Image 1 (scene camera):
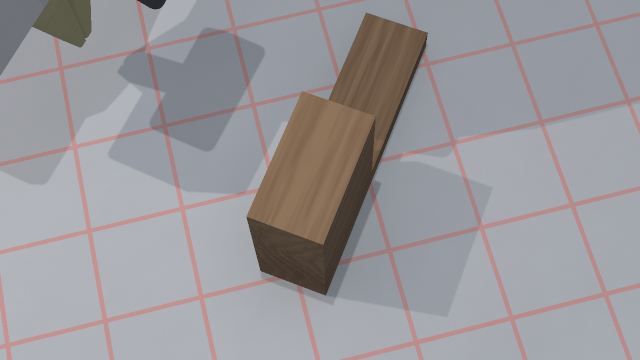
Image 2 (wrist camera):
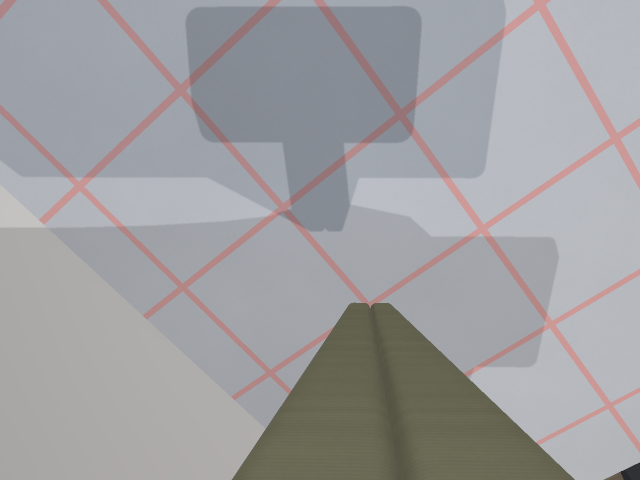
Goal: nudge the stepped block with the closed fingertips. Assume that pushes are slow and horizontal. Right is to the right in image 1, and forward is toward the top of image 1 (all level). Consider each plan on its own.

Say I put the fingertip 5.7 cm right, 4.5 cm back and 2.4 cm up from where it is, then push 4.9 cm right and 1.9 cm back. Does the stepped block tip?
Yes.

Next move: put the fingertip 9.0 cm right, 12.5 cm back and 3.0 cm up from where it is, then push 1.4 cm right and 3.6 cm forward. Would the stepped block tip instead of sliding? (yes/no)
no

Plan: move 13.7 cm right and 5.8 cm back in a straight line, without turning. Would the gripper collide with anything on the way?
Yes

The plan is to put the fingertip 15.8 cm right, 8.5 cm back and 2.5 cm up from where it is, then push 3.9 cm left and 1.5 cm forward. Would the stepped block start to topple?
Yes.
